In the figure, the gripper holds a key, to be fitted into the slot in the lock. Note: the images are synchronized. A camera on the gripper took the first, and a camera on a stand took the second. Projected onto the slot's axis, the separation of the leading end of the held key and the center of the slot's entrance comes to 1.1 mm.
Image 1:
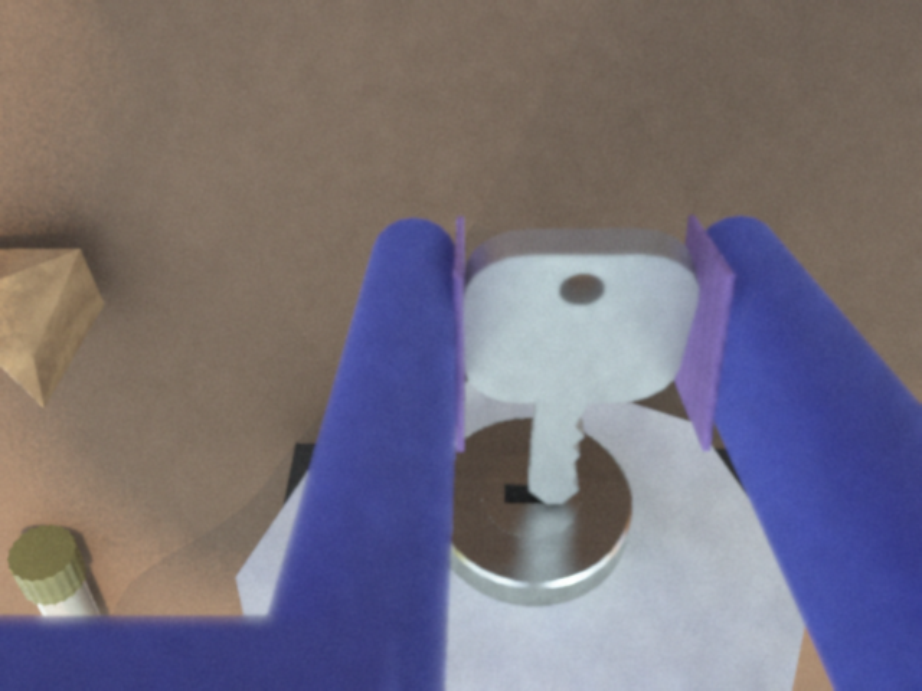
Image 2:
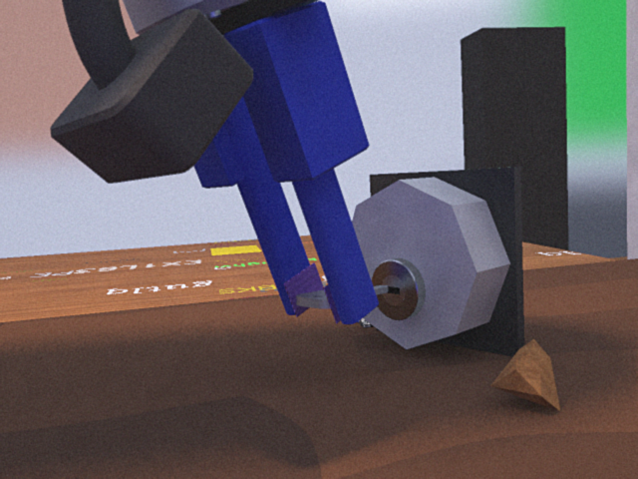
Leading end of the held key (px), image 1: x=553, y=495
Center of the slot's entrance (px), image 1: x=531, y=494
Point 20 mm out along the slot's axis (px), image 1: x=538, y=388
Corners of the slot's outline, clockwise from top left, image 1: x=504, y=484, x=558, y=484, x=559, y=504, x=504, y=503
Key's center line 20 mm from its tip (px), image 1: x=566, y=394
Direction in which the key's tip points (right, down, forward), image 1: [0.02, 0.65, 0.76]
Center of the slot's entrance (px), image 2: x=393, y=290
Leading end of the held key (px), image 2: x=386, y=288
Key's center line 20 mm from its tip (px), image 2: x=350, y=294
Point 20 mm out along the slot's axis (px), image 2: x=358, y=299
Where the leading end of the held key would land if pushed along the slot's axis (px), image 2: x=388, y=287
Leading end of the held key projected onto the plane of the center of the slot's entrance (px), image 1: x=553, y=500

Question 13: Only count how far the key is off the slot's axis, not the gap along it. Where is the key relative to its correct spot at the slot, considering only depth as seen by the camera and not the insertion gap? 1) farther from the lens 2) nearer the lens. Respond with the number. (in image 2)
1

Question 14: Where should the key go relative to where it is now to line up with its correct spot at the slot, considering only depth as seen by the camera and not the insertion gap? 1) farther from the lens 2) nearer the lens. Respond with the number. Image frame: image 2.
2
